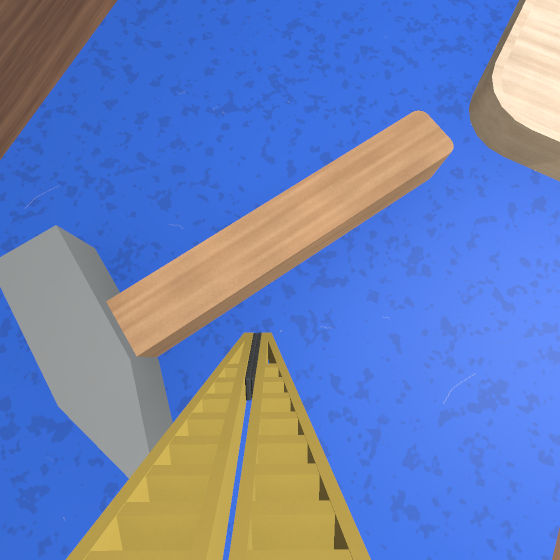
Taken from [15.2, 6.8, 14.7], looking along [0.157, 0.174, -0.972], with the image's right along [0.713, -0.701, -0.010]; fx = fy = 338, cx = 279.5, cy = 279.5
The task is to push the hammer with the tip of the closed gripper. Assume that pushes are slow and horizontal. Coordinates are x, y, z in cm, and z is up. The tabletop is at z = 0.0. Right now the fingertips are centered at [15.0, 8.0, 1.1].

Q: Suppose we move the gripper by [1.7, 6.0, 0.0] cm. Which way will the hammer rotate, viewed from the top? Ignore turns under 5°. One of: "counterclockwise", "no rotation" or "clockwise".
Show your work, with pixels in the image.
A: The push goes from [258, 341] to [190, 213].
In the image, it goes mostly up.
The center of mass is at [112, 331].
The push's line passes right of the center of mass.
Pushing up, right of the center of mass, turns it counterclockwise.
Answer: counterclockwise
